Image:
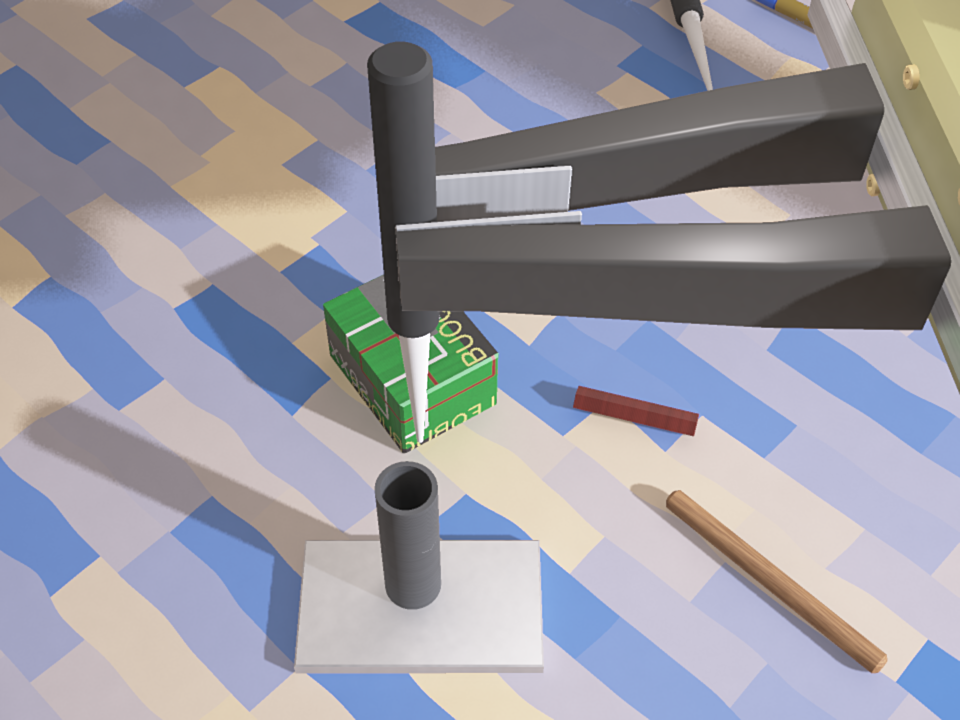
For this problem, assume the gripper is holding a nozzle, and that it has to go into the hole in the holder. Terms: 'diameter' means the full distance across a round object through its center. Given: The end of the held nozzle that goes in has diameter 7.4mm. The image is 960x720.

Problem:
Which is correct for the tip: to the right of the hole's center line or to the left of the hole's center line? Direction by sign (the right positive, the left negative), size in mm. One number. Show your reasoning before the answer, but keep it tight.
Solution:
Tip at (419, 440), hole at (406, 487)
Gap along the axis ≈ 15.3 mm
Pushed straight in, it lands at (421, 473)
Its miss has a component of 16.4 px to the right
Scale that way ≈ 3.93 px/mm
Offset = 16.4 / 3.93 = 4.2 mm
So: 4.2

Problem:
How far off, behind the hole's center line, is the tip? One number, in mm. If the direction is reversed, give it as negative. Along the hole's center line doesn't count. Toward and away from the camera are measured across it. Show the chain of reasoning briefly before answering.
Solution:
Tip at (419, 440), hole at (406, 487)
Gap along the axis ≈ 15.3 mm
Pushed straight in, it lands at (421, 473)
Its miss has a component of 13.8 px away from the viewer
Scale that way ≈ 3.35 px/mm
Offset = 13.8 / 3.35 = 4.1 mm
So: 4.1
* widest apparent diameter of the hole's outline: 52 px
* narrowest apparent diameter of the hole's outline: 44 px
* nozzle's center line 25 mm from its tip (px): (416, 380)
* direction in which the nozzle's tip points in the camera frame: [-0.01, 0.60, 0.80]
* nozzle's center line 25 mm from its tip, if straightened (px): (416, 380)
